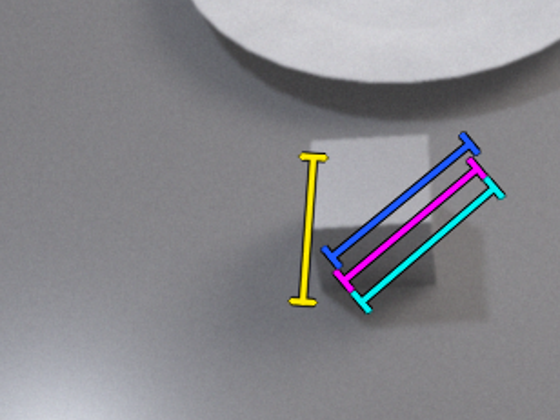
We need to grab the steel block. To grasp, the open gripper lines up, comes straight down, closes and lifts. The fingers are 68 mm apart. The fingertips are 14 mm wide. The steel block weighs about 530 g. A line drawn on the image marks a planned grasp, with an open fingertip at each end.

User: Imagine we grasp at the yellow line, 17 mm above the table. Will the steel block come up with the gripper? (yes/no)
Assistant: yes
